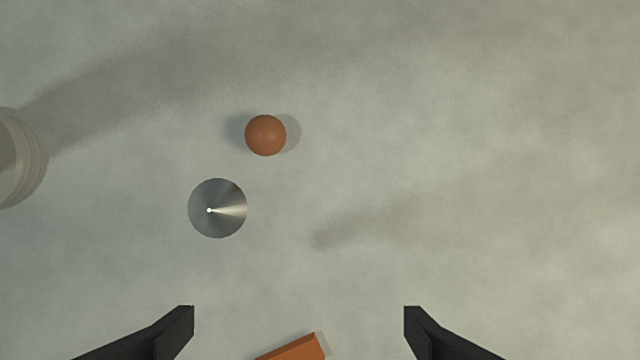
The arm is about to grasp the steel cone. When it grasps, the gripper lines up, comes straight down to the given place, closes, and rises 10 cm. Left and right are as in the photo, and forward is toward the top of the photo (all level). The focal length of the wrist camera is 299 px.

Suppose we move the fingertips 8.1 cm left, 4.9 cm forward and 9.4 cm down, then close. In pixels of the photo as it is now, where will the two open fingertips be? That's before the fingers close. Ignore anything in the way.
[143, 206] and [271, 206]

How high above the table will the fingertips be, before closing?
2.4 cm

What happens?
The fingers miss it, and close on air.

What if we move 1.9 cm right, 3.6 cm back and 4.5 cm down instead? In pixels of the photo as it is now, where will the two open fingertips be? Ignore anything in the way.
[253, 343] and [413, 343]

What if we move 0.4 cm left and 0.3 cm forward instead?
[185, 315] and [394, 315]

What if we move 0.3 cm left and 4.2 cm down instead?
[217, 290] and [380, 290]

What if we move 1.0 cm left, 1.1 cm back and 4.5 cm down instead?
[207, 305] and [367, 305]

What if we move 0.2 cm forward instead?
[194, 316] and [403, 316]

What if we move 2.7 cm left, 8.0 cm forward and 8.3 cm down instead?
[204, 168] and [338, 169]
